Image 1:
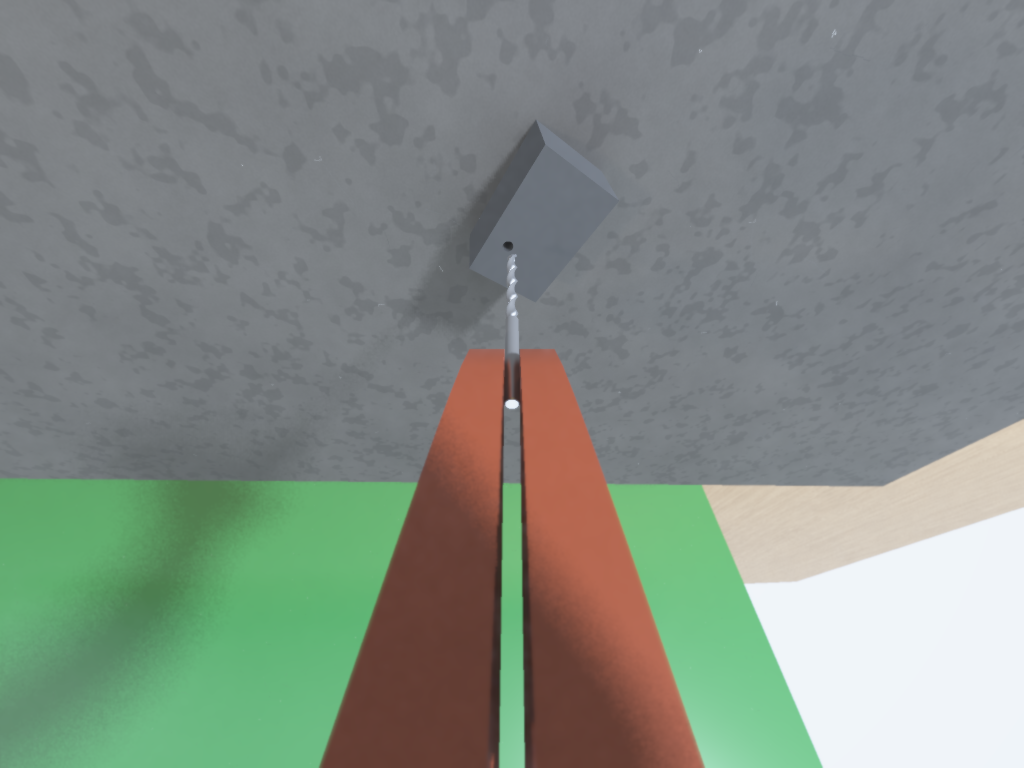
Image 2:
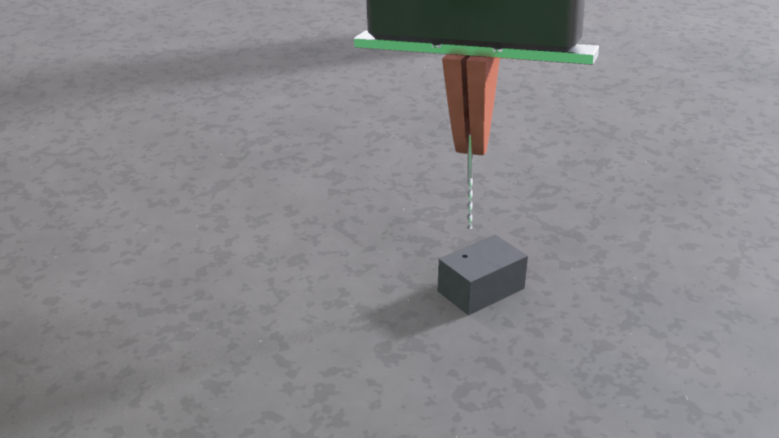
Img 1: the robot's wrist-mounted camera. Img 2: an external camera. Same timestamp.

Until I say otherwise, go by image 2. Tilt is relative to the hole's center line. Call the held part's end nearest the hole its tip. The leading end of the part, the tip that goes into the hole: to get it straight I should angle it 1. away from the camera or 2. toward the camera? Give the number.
1
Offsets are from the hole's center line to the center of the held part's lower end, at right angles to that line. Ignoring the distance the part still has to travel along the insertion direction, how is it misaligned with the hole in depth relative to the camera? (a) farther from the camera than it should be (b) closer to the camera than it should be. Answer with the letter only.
a
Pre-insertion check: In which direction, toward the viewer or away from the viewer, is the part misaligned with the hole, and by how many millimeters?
Away from the viewer, 5.7 mm
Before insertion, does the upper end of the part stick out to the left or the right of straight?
left
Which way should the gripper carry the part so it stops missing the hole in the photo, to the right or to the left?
It should carry it to the left.
